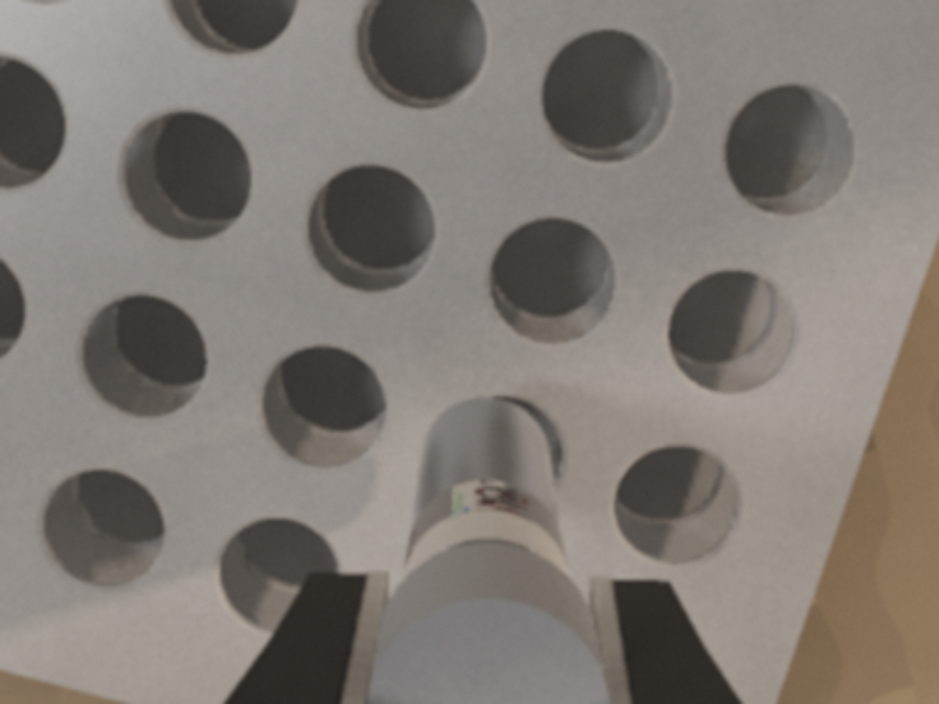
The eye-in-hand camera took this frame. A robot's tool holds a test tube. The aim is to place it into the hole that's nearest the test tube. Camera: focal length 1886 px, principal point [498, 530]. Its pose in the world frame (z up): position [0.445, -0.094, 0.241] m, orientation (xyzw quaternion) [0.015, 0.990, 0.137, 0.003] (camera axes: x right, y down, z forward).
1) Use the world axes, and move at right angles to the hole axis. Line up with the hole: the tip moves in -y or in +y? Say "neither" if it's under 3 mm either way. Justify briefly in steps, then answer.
Move right ≈ 1.7 mm, along [-1.00, 0.03, 0.00]
Move down in the image ≈ 3.8 mm, along [0.03, 1.00, 0.00]
y: 1.7 × 0.03 + 3.8 × 1.0 = 3.9 mm
=> +y
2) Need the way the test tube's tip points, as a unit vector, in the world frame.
[0.01, 0.00, -1.00]
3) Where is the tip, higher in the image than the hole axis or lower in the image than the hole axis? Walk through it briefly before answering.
Tip at [484, 458], hole at [500, 457]
Gap along the axis ≈ 16.3 mm
Pushed straight in, it lands at [486, 424]
Its miss has a component of 33.3 px up in the image
Scale that way ≈ 8.69 px/mm
Offset = 33.3 / 8.69 = 3.8 mm
=> Higher
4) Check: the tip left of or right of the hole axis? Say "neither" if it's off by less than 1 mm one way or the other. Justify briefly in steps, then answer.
Tip at [484, 458], hole at [500, 457]
Gap along the axis ≈ 16.3 mm
Pushed straight in, it lands at [486, 424]
Its miss has a component of 14.8 px left
Scale that way ≈ 8.91 px/mm
Offset = 14.8 / 8.91 = 1.7 mm
=> Left
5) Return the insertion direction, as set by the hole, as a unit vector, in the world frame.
[0.00, 0.00, -1.00]
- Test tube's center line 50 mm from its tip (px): [486, 608]
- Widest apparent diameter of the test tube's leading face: 117 px
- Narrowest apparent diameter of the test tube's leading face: 113 px
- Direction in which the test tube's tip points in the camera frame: [-0.01, -0.27, 0.96]
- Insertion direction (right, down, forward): [0.00, -0.27, 0.96]
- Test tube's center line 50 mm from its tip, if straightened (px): [478, 609]
